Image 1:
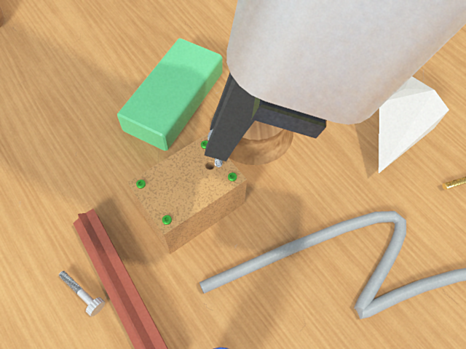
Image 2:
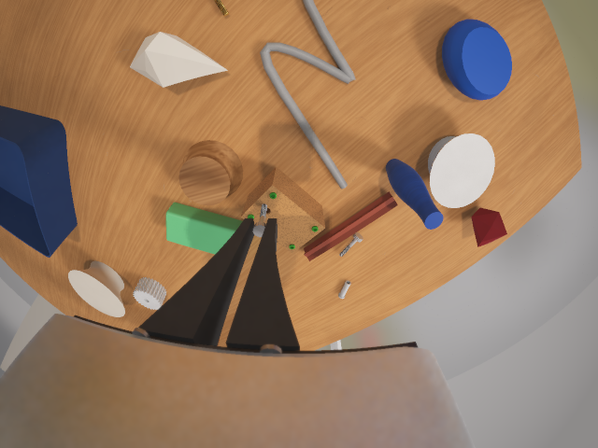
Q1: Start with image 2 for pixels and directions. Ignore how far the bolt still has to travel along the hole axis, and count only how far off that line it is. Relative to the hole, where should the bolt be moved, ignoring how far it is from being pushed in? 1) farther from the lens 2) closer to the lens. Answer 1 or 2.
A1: 1

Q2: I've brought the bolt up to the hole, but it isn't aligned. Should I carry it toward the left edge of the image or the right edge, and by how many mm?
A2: The right edge, 2.3 mm
